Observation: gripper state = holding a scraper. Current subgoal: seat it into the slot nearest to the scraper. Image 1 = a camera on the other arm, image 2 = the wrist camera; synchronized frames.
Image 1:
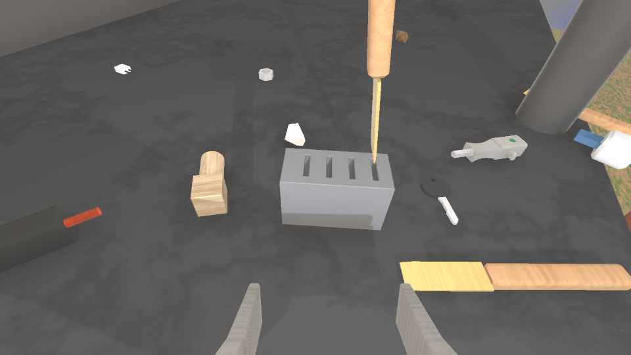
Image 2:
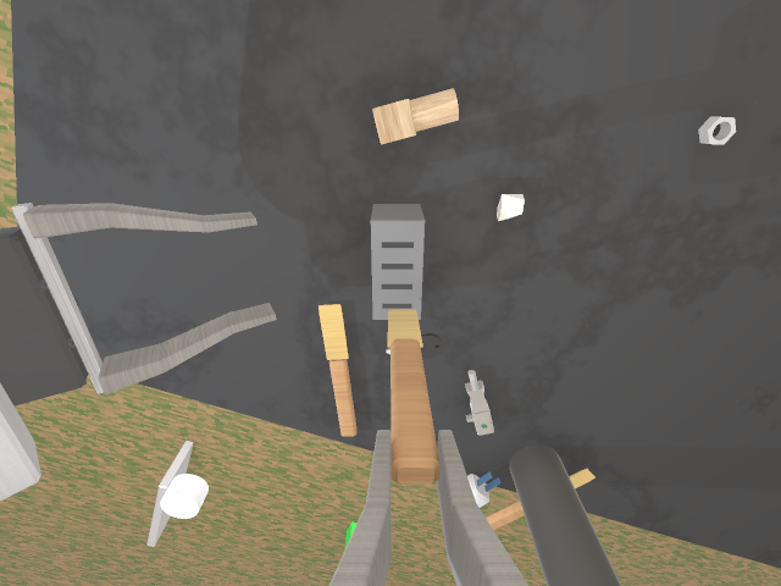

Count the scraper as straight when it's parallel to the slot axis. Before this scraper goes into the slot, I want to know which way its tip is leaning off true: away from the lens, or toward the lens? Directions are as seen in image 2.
Away from the lens

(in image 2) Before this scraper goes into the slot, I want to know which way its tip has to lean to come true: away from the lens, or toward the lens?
Toward the lens

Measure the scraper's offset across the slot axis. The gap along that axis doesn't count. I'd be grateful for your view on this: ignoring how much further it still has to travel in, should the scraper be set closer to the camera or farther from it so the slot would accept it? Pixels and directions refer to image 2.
farther

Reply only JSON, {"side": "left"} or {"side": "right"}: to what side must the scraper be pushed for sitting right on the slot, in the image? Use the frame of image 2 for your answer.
{"side": "left"}

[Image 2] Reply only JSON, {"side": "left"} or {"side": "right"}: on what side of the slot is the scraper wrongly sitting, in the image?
{"side": "right"}

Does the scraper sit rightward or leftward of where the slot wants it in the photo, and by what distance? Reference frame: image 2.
Rightward, 3.2 mm
